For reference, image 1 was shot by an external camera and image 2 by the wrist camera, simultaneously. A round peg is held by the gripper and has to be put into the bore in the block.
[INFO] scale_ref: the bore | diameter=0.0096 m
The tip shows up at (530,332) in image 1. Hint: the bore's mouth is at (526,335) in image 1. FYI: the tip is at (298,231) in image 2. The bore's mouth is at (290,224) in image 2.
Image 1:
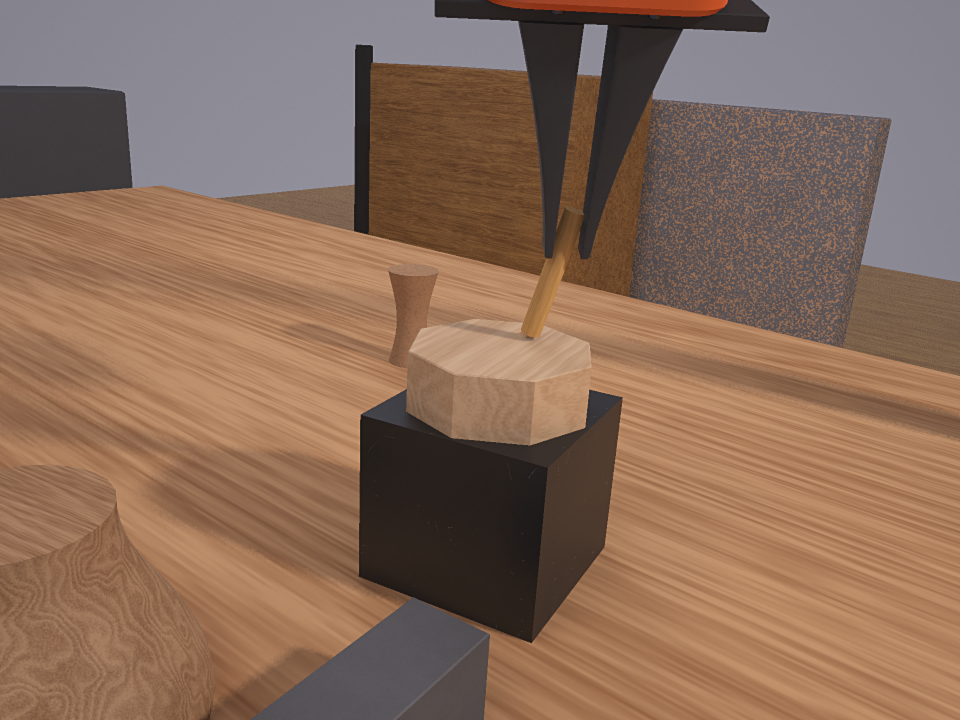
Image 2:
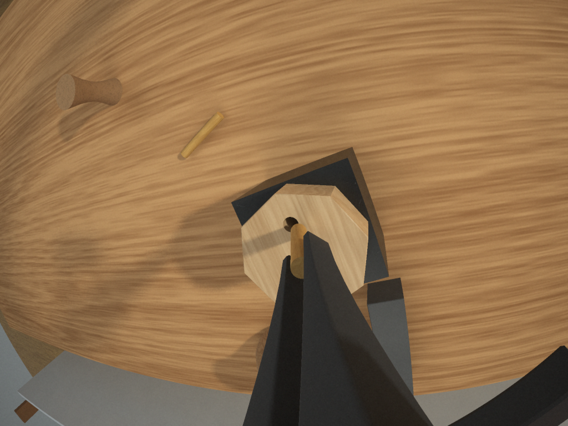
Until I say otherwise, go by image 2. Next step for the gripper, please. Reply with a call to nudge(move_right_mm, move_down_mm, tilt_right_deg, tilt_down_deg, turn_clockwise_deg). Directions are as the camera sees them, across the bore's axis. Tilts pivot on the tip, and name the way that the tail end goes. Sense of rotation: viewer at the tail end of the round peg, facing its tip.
nudge(-5.4, -2.6, -13, 7, 0)
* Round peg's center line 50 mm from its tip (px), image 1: (567,231)
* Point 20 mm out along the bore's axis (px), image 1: (529,293)
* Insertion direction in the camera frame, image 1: [-0.05, 0.94, 0.34]
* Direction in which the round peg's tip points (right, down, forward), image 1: [-0.29, 0.86, 0.42]
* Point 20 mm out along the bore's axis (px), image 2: (282,237)
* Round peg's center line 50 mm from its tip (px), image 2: (301,260)
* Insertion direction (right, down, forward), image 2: [0.25, -0.30, 0.92]
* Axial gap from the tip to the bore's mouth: 3.1 mm
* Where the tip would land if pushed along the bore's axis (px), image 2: (299,229)
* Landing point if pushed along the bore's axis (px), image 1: (529,339)
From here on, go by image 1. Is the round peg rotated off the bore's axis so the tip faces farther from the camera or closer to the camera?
Farther
